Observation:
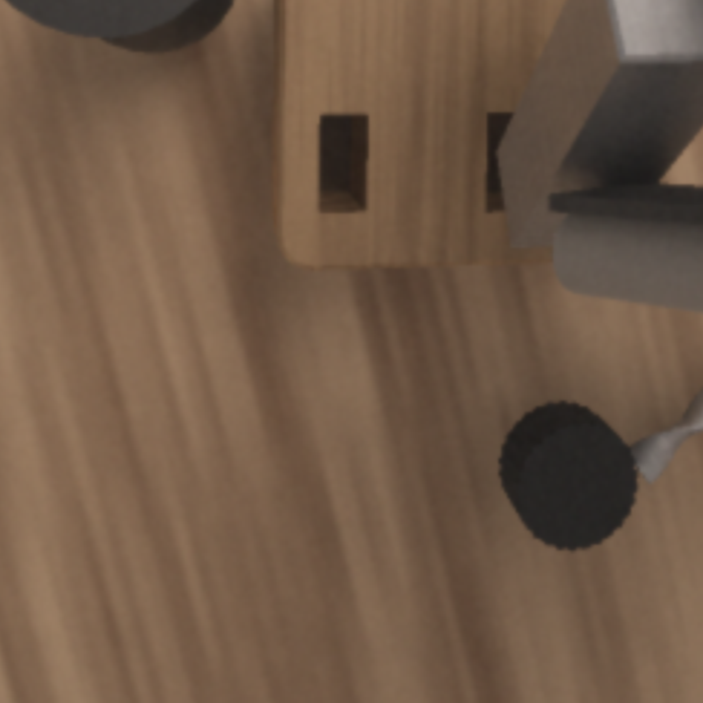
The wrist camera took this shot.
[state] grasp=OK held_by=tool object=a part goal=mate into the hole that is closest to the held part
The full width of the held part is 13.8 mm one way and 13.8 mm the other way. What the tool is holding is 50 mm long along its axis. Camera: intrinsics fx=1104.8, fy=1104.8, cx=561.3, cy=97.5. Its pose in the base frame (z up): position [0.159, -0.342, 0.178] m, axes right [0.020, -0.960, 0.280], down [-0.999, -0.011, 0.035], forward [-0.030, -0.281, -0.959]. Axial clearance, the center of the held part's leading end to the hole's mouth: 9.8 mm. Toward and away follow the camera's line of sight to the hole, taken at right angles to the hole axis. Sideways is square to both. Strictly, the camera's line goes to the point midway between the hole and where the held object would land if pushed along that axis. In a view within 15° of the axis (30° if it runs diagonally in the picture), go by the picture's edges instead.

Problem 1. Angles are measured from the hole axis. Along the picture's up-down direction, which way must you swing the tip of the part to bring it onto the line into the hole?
Upward
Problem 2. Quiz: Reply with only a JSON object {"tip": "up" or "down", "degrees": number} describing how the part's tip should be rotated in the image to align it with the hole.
{"tip": "up", "degrees": 27}
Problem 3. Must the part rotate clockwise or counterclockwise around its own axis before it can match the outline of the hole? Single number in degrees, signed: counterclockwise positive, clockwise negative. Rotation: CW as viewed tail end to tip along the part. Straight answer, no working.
-2
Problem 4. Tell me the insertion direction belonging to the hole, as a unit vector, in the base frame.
[0.00, 0.00, -1.00]
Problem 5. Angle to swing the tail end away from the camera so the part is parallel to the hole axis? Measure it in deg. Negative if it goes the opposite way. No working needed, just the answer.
12
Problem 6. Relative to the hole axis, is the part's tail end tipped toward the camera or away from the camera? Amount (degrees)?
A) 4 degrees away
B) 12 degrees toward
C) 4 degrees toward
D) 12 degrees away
B
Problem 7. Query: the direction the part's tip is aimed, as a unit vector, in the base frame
[-0.50, -0.01, -0.87]
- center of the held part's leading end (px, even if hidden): (553,197)
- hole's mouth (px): (534,162)
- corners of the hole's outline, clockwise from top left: (487,112), (583,113), (581,210), (485,212)
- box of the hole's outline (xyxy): [485, 112, 583, 212]
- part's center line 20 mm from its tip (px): (593,131)
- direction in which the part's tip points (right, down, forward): [-0.24, 0.47, 0.85]
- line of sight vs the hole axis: 16 degrees
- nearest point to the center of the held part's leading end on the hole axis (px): (553,169)
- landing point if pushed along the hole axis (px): (534,189)
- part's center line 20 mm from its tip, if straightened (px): (600,218)
